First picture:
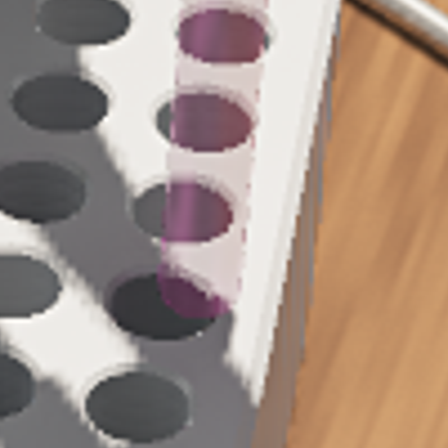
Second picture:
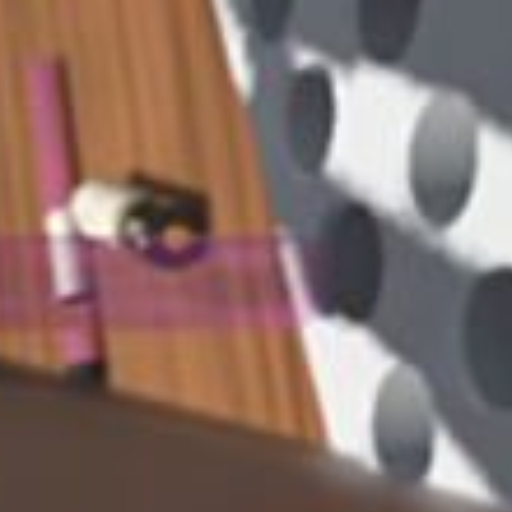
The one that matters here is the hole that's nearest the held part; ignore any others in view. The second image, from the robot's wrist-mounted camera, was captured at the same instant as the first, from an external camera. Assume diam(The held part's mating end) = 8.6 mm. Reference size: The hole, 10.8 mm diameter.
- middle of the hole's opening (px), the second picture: (347, 263)
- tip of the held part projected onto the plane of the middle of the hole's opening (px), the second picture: (327, 283)
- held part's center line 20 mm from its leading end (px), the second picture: (82, 283)
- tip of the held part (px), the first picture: (199, 294)
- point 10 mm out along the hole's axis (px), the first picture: (167, 228)
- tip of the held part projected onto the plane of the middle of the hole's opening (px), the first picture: (197, 309)
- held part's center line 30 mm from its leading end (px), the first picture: (219, 65)
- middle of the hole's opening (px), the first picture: (161, 302)
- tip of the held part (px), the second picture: (306, 283)
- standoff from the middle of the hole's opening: 2.0 mm
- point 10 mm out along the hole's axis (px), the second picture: (232, 263)

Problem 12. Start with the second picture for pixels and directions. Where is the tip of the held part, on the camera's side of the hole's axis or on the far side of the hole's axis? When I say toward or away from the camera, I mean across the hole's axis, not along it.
far side

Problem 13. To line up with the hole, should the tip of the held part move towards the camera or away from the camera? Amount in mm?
towards, 3.5 mm
